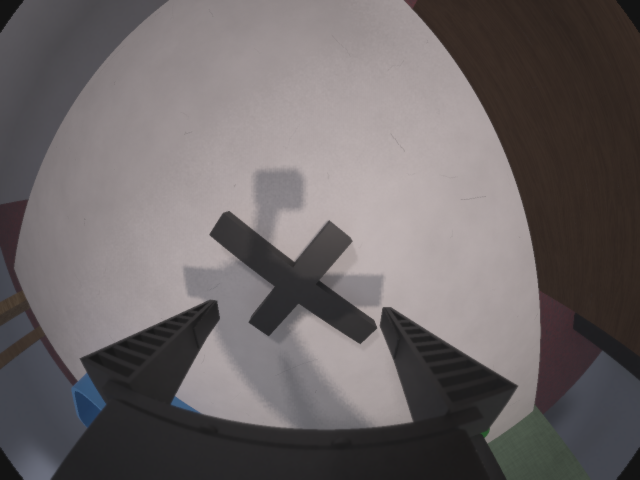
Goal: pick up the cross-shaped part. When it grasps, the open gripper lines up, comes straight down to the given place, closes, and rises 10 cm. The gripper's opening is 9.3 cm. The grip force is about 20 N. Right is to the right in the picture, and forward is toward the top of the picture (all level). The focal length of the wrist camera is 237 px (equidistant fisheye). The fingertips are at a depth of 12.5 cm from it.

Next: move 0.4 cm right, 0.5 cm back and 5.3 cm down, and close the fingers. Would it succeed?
Yes

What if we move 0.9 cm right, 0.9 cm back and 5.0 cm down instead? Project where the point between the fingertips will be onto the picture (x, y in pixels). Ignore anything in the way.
(315, 292)

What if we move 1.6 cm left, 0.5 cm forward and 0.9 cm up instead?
(265, 316)
